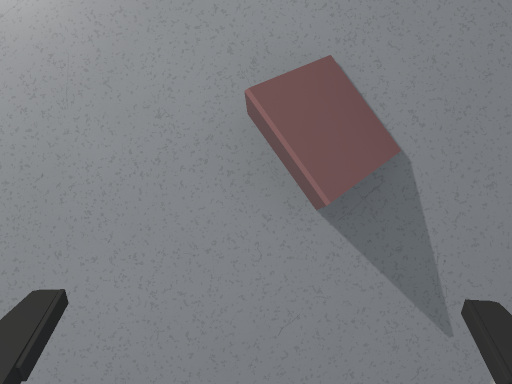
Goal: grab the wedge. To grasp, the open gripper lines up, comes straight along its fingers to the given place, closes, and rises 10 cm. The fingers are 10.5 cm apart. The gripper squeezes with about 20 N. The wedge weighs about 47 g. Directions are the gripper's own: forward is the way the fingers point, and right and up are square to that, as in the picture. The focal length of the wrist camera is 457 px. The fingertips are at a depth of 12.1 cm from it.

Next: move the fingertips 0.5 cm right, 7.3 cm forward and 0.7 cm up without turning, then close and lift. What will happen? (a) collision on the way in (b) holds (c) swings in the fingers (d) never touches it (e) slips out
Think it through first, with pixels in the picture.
Open fingertips: (147, 154) and (413, 159)
Their height above the table: 3.2 cm
Way in: clear.
The fingers overlap it by 0.5 cm from their tips.
They meet a corner or a slope.
That's too steep for friction to hold.
Answer: e

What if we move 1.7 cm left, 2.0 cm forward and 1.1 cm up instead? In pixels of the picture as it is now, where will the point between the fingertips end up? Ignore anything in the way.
(205, 223)

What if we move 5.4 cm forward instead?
(265, 197)

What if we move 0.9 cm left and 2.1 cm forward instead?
(235, 251)
